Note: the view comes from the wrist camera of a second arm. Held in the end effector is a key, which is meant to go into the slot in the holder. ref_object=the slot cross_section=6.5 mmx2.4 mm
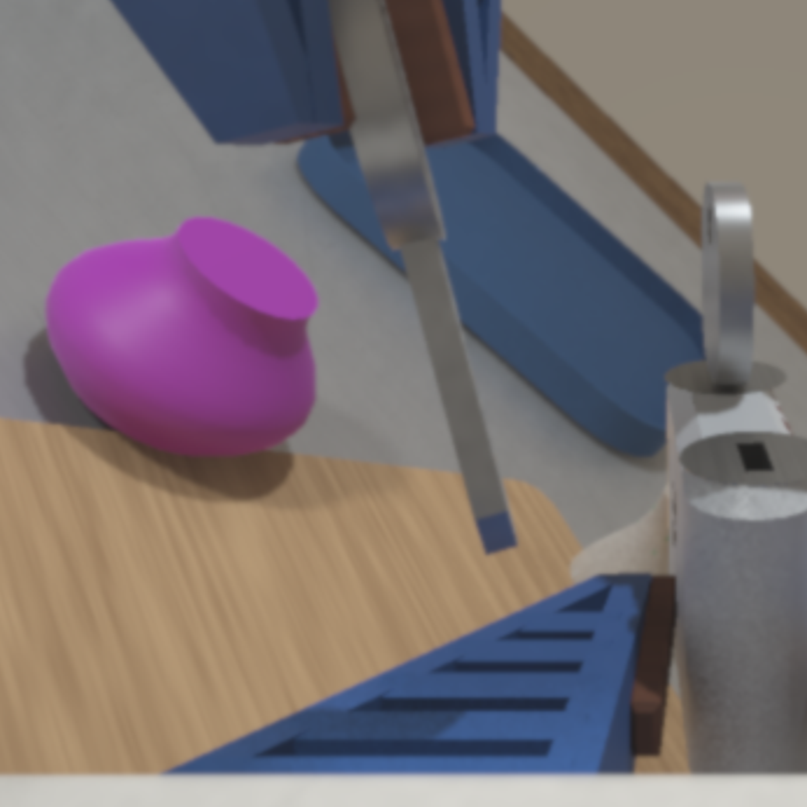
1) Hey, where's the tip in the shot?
[502, 547]

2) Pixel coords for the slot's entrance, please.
[754, 457]

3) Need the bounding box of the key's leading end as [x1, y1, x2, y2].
[485, 538, 518, 555]

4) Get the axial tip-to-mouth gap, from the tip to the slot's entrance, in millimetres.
1 mm

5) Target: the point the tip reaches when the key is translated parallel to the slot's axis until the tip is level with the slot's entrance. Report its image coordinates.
[502, 554]

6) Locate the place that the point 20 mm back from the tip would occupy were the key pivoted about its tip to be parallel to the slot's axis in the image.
[486, 246]

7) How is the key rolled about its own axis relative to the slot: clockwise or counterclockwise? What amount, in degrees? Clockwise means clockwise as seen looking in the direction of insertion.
counterclockwise, 8 deg

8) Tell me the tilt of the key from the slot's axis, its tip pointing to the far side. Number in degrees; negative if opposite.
-8

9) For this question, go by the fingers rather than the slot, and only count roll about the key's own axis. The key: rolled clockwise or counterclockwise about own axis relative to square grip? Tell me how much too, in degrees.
counterclockwise, 18 deg

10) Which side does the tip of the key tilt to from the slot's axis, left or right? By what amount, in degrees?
right, 13 deg

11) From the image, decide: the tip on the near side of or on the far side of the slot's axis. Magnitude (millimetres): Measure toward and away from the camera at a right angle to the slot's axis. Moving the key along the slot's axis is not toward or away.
near side, 16 mm

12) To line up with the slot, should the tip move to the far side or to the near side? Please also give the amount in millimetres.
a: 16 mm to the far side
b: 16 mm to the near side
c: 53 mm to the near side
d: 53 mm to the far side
a

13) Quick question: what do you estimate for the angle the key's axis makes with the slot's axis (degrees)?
15 deg
